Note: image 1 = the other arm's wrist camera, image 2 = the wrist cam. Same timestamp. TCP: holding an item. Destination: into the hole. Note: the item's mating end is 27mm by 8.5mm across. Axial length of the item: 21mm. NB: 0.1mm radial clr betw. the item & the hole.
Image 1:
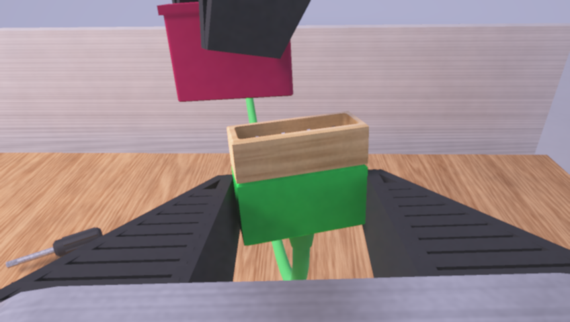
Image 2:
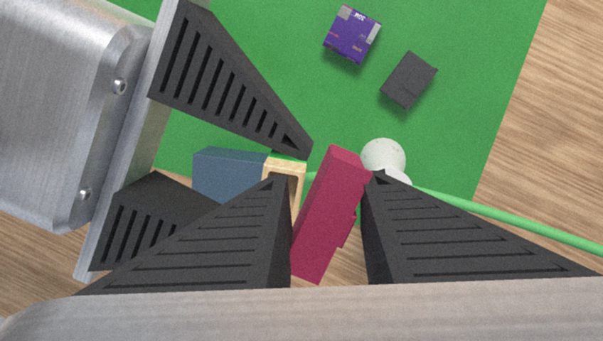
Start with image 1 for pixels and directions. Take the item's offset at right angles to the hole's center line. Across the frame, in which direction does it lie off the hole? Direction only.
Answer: left

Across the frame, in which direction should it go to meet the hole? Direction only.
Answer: right
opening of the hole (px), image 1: [295, 125]
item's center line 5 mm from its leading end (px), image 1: [235, 74]
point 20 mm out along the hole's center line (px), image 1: [291, 32]
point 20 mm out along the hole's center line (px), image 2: [267, 248]

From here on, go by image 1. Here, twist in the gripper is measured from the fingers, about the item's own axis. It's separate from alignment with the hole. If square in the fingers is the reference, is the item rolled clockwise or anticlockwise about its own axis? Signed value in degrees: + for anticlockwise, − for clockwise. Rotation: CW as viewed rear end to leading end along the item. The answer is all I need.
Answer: -27
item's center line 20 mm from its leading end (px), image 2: [325, 222]

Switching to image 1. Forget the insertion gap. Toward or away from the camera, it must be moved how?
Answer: Toward the camera

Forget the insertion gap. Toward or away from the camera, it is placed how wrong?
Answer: Too far away from the camera
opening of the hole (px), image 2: [276, 218]
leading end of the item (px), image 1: [237, 94]
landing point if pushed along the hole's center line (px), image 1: [239, 116]

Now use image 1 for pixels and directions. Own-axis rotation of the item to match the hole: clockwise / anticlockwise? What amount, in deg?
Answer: anticlockwise, 13°

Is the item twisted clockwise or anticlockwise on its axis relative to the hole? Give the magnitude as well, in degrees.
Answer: clockwise, 13°
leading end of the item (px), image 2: [324, 194]
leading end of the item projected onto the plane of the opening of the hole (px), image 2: [323, 188]
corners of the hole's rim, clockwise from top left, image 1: [233, 127], [345, 112], [360, 123], [238, 139]

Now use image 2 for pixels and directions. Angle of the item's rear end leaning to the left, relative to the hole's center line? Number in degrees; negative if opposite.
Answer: 0
